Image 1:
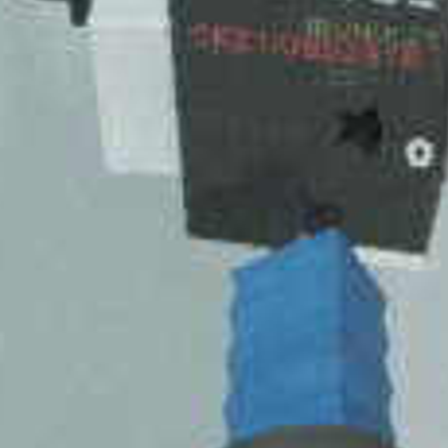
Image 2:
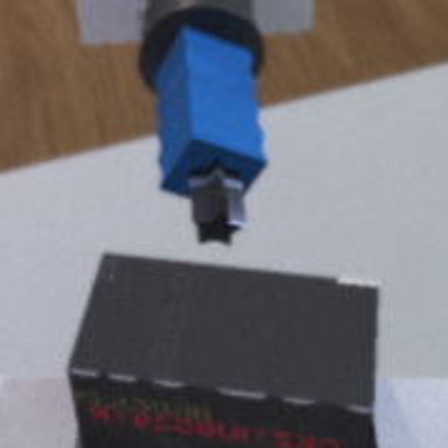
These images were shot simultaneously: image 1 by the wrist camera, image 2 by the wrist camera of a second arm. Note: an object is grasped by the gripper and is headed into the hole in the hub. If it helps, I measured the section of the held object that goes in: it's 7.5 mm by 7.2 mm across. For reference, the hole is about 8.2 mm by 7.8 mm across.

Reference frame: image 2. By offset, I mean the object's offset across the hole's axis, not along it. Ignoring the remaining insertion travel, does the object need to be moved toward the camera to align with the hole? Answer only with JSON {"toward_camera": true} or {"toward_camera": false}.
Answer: {"toward_camera": false}
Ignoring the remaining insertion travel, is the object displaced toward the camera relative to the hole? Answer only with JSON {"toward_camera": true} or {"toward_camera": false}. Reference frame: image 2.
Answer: {"toward_camera": true}
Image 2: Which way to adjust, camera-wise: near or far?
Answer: Far.
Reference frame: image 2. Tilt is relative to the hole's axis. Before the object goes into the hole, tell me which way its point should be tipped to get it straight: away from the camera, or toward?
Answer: Away
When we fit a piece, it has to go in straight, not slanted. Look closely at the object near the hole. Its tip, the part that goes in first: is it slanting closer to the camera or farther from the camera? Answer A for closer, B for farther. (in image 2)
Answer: A
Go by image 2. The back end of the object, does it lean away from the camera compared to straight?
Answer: Yes
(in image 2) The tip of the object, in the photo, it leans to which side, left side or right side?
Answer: right
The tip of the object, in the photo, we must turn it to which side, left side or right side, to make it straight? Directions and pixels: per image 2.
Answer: left
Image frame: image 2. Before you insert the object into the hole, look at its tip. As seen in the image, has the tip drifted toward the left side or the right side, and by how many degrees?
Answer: The right side, 12 degrees
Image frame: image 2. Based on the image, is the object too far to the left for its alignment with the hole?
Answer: No
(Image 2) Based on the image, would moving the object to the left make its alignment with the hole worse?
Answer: No
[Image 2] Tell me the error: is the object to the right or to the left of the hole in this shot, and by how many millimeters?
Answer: To the right, 2 millimeters
